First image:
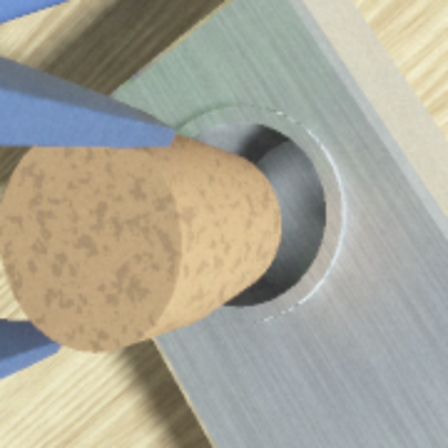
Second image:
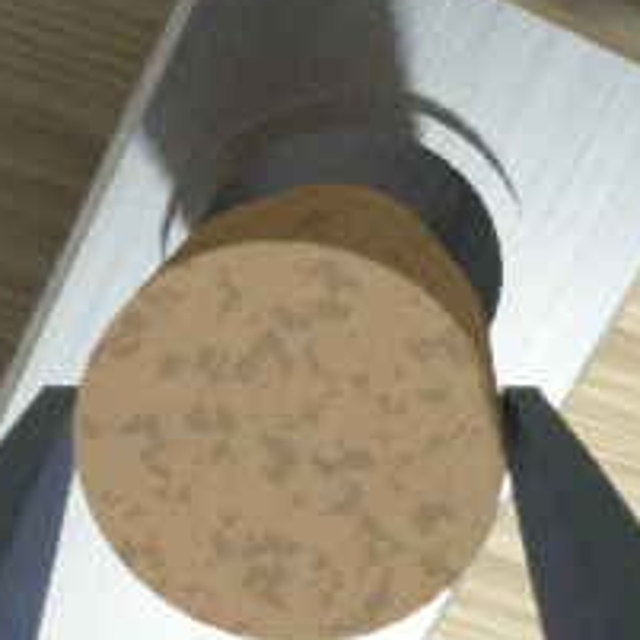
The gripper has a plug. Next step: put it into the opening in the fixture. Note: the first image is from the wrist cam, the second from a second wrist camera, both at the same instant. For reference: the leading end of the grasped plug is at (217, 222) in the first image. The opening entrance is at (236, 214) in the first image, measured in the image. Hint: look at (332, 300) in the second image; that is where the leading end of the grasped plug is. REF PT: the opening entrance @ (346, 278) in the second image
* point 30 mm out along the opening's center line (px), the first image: (162, 212)
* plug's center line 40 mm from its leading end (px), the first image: (85, 239)
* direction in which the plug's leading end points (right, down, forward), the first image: [0.65, -0.09, 0.76]
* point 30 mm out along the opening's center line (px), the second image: (357, 393)
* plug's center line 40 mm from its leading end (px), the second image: (286, 451)
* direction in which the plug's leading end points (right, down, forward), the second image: [0.13, -0.27, 0.95]
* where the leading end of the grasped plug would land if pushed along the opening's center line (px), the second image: (330, 278)
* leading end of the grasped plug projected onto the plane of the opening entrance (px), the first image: (231, 222)

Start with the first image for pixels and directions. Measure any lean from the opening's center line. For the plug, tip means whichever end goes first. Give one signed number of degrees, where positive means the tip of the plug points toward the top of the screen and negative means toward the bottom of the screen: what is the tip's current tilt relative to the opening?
4

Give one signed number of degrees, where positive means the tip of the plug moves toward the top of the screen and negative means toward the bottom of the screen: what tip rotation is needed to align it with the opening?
-4

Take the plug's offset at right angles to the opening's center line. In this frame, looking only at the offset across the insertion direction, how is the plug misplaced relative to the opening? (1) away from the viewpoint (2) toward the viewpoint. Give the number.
1

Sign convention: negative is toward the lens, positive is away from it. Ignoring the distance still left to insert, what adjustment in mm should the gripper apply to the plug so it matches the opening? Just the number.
-0.8

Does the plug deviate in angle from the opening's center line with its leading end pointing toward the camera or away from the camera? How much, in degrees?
toward, 6°

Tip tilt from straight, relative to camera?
6° toward the camera.

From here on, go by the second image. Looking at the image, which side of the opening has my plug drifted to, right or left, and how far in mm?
Left, 1.7 mm
